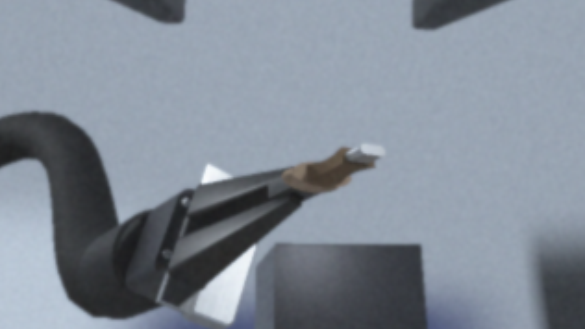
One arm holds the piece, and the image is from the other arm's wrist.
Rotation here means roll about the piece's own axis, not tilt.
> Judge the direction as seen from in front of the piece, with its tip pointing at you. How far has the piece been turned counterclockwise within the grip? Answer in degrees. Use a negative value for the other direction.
20
